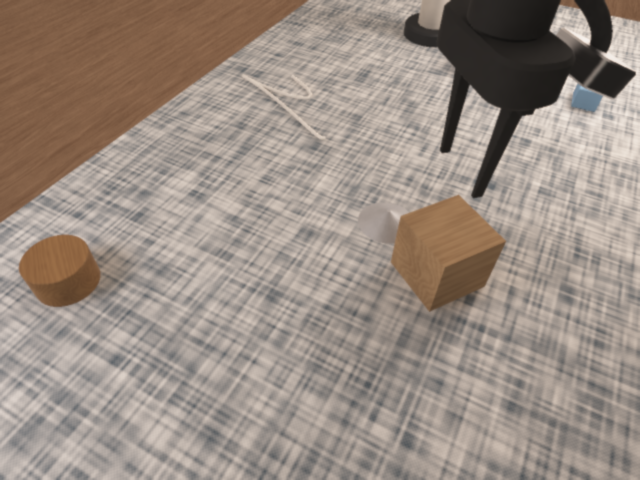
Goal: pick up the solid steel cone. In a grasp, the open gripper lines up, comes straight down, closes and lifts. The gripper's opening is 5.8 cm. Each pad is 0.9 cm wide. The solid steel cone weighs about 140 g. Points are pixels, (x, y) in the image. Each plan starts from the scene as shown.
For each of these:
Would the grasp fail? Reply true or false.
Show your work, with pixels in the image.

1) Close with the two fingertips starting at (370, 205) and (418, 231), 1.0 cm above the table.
Way in: clear.
The fingers overlap it by 0.7 cm from their tips.
They meet a corner or a slope.
That's too steep for friction to hold.
Answer: true

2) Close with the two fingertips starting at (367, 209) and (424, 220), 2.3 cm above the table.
Way in: clear.
Between the pads: nothing. They close 0.8 cm short of it.
Answer: true
